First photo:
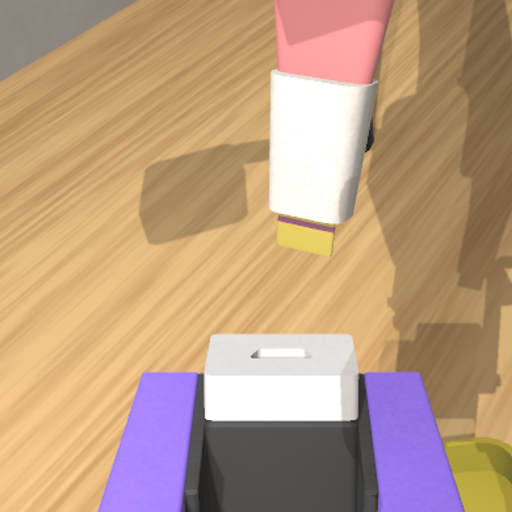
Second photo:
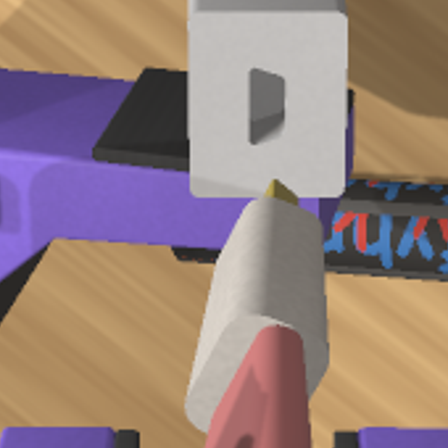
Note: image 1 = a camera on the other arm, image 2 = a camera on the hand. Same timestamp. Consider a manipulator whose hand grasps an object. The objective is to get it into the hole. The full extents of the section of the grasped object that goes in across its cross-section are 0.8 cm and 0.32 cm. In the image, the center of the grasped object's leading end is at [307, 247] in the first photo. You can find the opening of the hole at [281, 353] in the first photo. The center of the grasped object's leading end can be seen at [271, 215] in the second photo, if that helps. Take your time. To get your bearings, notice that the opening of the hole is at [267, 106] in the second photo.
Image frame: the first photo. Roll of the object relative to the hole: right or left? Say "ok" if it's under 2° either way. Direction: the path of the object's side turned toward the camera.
Left

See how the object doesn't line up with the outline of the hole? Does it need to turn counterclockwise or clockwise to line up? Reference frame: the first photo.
counterclockwise

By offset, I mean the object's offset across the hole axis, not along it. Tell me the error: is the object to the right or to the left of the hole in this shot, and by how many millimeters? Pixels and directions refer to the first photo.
To the right, 3.4 millimeters

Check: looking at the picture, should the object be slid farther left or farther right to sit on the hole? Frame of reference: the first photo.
Farther left

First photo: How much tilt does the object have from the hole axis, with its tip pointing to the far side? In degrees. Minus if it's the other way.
3.9

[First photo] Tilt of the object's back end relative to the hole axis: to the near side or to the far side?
Near side

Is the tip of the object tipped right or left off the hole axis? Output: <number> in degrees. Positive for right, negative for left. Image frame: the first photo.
-5.2

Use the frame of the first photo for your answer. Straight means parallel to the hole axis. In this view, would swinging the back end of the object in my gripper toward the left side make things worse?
No
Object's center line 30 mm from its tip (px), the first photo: [329, 23]
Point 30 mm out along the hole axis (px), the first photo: [281, 135]
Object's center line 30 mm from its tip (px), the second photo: [251, 440]
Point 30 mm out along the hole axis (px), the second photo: [273, 272]
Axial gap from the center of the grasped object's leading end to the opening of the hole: 14.8 mm
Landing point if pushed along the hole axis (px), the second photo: [269, 138]
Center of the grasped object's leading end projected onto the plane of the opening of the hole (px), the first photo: [306, 353]

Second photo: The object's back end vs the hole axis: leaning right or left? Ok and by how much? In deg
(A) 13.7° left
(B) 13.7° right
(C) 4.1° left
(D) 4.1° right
C

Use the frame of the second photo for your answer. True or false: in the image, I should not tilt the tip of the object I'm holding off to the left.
False
